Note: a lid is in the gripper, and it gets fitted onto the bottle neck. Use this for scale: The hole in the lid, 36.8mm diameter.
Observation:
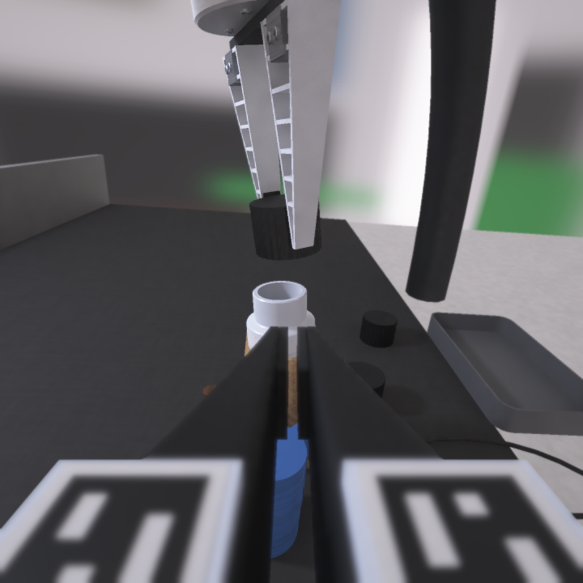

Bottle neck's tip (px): (279, 290)
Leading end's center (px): (288, 249)
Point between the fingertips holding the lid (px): (287, 237)
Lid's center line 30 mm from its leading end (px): (284, 201)
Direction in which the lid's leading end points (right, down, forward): [0.09, 0.90, 0.42]
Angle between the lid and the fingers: 0°
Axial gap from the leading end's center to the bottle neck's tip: 28.1 mm
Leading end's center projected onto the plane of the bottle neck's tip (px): (289, 289)
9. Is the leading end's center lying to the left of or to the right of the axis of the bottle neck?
Right
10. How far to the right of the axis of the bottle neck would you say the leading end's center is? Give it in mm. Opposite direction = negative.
6.8
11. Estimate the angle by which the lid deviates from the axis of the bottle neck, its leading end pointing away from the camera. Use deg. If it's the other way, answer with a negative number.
0
